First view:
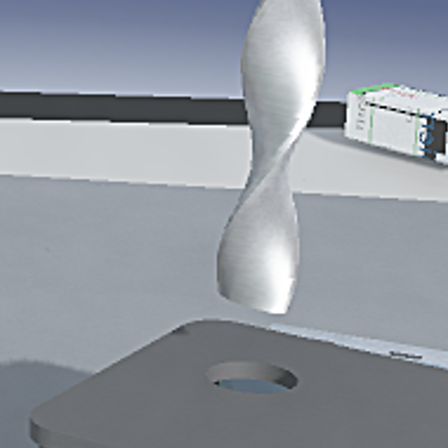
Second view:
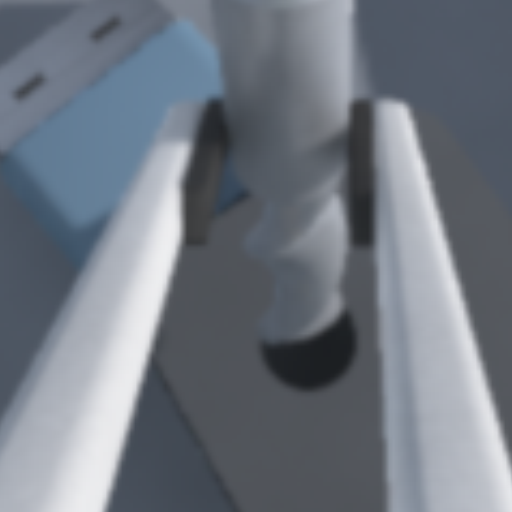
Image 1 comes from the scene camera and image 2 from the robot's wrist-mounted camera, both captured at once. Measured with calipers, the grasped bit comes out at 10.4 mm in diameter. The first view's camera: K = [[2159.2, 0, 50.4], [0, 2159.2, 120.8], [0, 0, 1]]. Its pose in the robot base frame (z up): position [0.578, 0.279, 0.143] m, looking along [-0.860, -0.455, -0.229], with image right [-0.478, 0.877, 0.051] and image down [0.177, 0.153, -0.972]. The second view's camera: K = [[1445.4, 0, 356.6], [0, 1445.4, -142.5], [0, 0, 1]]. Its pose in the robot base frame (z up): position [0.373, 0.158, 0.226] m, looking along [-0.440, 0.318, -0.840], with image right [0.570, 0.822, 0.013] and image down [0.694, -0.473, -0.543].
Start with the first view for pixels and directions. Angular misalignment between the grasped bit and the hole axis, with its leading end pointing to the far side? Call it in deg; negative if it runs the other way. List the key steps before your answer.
If it were straight, the grasped bit would be seen about 72° from end-on
It's seen about 74° from end-on
Its upper end leans 74 - 72 = 2° to the far side, so its leading end points to the near side
Answer: -2
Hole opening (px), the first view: (251, 377)
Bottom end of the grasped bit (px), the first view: (252, 302)
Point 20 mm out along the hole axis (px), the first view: (263, 226)
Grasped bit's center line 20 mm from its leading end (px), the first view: (271, 149)
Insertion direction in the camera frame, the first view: [-0.05, 0.97, 0.23]
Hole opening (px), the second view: (308, 339)
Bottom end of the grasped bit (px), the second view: (298, 317)
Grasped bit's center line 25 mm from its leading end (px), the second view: (294, 235)
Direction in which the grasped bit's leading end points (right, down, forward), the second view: [-0.01, 0.59, 0.81]
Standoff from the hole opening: 9.7 mm
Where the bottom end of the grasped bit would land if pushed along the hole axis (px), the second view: (300, 340)
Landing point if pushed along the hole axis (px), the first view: (247, 374)
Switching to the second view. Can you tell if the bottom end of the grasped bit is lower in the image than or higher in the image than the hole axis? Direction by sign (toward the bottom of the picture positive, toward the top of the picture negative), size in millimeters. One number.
0.1
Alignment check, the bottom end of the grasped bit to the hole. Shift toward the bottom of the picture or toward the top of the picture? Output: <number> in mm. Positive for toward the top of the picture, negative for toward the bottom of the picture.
0.1
